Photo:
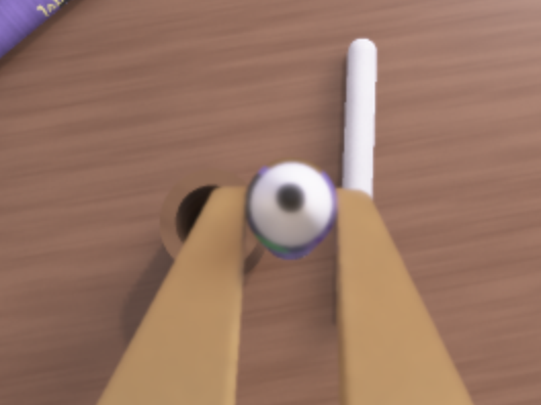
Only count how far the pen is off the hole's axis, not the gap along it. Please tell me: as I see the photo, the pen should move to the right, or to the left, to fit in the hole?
To the left

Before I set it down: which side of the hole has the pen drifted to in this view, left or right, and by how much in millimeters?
Right, 15.2 millimeters

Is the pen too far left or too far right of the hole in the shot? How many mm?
Right, 15.2 mm

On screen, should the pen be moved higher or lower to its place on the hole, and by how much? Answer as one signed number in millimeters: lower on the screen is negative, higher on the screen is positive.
+3.2 mm

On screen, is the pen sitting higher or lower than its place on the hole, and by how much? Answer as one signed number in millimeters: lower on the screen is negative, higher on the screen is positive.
-3.2 mm

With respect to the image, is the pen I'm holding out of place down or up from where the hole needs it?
down

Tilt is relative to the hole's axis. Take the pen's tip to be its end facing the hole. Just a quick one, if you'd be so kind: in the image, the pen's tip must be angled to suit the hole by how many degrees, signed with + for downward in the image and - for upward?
+3°

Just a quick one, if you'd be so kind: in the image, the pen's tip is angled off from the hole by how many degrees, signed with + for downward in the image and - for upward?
-3°
